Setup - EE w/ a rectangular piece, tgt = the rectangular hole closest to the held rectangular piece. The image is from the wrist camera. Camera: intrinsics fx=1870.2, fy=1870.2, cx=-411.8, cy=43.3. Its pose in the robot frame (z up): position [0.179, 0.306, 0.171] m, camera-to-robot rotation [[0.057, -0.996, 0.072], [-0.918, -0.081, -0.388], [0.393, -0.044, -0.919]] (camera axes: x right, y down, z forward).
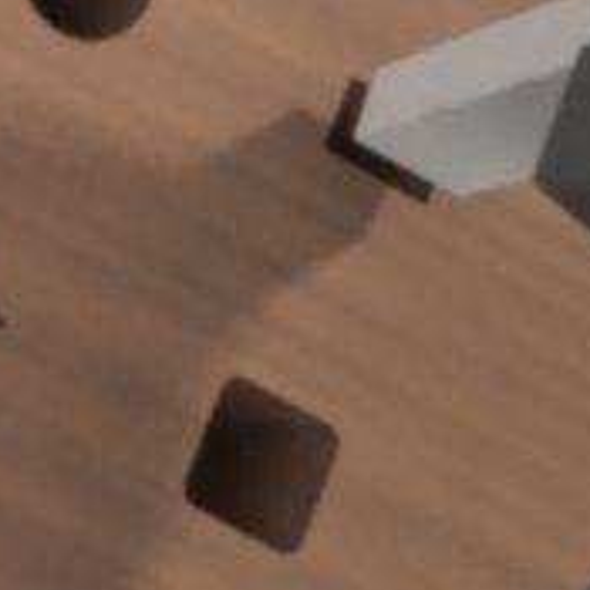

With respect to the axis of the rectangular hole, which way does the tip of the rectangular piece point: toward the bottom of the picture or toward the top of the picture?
Down
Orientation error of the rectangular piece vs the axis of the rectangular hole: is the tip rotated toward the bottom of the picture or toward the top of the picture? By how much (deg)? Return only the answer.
Down, 5 deg
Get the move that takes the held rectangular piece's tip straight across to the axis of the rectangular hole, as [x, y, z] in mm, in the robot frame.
[-0.1, -0.6, 0.1]
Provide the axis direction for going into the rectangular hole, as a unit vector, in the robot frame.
[-0.09, -0.20, -0.98]
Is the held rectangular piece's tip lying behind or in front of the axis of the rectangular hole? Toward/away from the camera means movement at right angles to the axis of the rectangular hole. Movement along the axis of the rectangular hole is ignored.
In front
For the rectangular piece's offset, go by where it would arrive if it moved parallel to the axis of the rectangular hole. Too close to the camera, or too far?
Too close.
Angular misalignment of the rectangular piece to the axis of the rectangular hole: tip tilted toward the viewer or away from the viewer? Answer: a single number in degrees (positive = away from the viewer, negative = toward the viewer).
-2
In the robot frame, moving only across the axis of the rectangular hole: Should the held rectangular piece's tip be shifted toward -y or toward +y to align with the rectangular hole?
-y
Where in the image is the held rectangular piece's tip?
(419, 132)
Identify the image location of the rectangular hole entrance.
(389, 141)
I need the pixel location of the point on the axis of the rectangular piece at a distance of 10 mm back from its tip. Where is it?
(520, 99)
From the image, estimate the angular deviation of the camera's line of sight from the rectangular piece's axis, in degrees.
38 deg
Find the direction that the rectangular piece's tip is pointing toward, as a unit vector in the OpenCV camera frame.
[-0.22, 0.25, 0.94]
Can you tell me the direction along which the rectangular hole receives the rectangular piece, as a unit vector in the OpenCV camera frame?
[-0.21, 0.15, 0.97]
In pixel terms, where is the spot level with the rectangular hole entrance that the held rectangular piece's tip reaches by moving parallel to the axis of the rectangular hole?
(380, 138)
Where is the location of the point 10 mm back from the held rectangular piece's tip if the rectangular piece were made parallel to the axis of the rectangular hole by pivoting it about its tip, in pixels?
(520, 115)
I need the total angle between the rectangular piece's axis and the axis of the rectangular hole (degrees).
6 deg
